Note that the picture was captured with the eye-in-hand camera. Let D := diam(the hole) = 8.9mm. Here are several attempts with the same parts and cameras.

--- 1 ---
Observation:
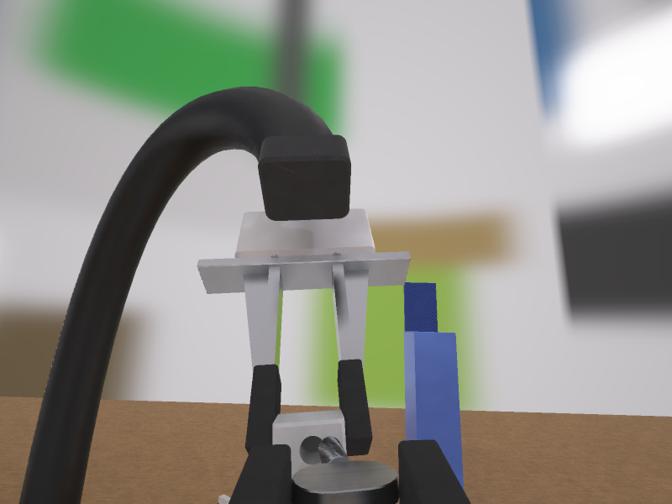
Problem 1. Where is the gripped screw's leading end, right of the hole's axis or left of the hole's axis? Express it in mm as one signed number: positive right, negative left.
5.7

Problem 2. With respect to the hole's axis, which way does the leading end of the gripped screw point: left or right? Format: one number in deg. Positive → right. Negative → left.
-6

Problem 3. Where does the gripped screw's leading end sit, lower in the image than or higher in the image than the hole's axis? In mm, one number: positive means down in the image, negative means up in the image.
-1.1

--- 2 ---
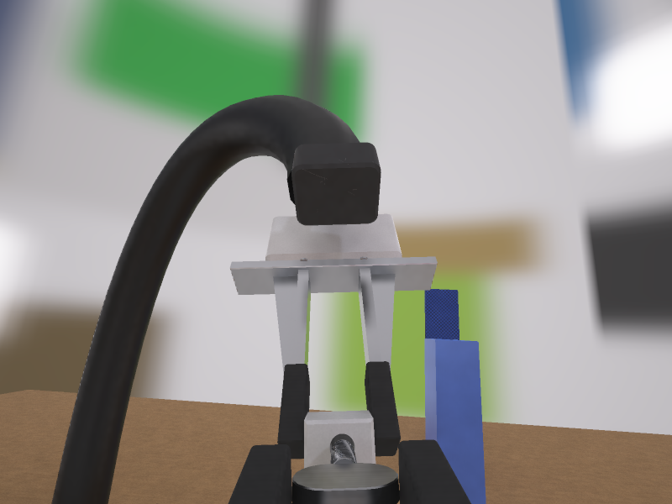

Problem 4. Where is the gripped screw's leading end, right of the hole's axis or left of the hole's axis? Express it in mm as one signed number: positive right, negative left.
0.0

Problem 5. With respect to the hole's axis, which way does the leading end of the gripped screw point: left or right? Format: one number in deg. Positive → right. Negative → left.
0

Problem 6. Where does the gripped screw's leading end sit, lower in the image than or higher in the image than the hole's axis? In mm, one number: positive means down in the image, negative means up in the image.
0.0

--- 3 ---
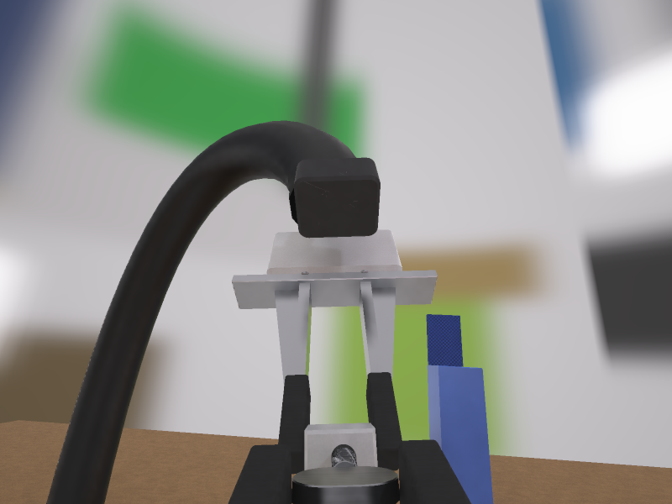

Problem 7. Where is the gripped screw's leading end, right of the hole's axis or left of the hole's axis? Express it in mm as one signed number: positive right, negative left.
0.1

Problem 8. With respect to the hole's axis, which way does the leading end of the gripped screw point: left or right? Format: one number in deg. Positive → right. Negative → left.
1

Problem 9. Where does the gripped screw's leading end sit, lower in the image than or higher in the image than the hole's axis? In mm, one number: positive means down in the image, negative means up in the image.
-0.2

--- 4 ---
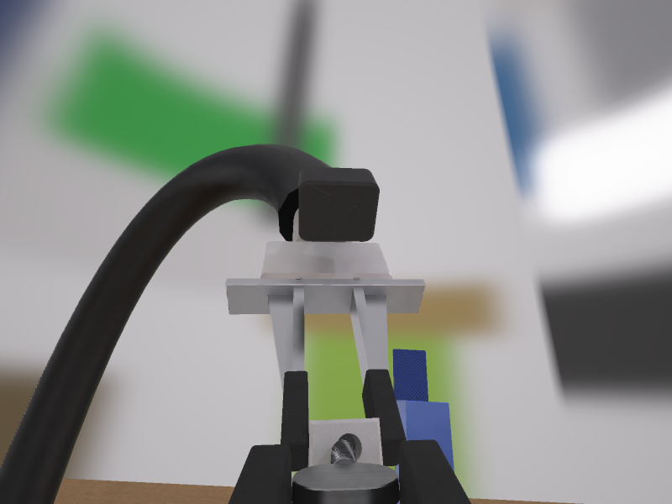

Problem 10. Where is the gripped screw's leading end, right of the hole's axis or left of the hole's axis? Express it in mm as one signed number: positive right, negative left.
-2.5

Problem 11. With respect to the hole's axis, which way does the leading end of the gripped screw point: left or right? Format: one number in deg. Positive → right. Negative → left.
6

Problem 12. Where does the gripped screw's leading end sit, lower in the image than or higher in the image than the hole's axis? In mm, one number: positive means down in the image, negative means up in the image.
1.1

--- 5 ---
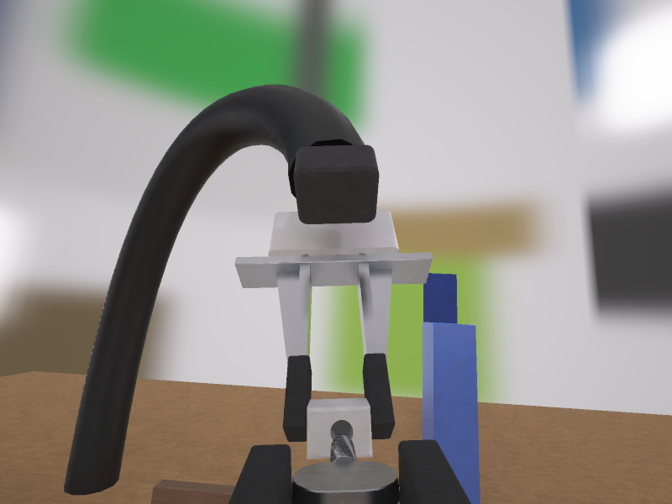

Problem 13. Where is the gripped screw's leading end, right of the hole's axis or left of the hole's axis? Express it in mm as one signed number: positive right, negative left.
-0.2

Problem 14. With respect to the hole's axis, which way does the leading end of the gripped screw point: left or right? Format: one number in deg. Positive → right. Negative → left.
0

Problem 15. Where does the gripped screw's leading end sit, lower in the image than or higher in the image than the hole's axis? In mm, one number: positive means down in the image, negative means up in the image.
0.2

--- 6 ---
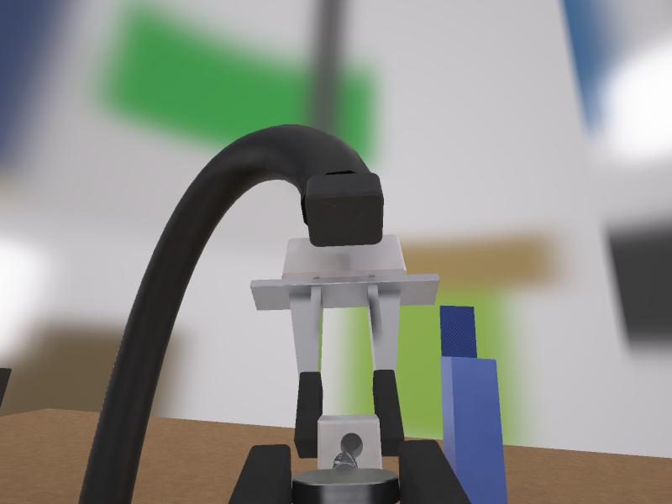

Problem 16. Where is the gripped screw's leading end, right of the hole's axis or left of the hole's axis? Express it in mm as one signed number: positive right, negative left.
-2.4

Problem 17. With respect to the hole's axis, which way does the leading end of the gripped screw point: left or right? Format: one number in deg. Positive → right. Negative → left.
-1

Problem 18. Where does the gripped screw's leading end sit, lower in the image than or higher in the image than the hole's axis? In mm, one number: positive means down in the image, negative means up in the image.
1.9

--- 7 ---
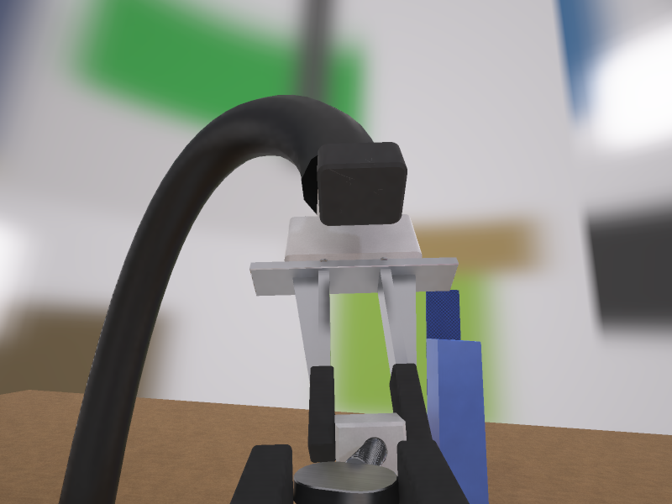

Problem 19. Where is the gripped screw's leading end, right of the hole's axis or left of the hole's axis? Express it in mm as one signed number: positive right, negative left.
-0.4

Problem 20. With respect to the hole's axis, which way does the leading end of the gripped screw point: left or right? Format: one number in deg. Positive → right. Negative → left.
21

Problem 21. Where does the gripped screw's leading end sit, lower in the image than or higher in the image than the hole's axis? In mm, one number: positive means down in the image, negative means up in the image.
-1.6

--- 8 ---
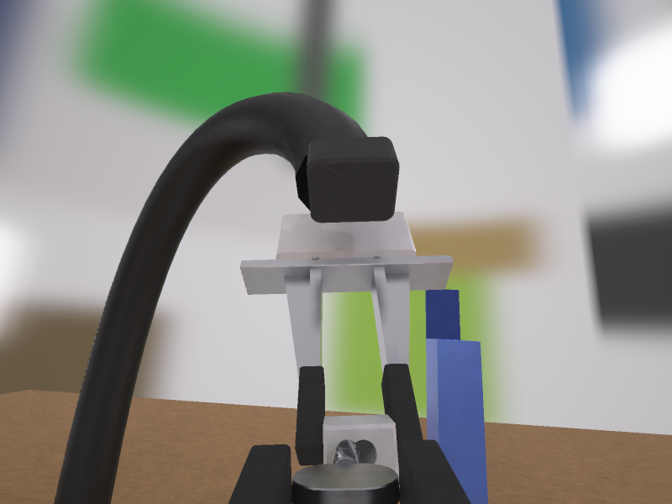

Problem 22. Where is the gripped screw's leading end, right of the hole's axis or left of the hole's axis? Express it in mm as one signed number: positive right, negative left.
-5.4

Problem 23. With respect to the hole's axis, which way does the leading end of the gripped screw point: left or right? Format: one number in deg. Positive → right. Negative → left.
3

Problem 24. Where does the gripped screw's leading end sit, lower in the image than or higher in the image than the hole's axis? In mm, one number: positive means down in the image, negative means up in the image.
-0.8
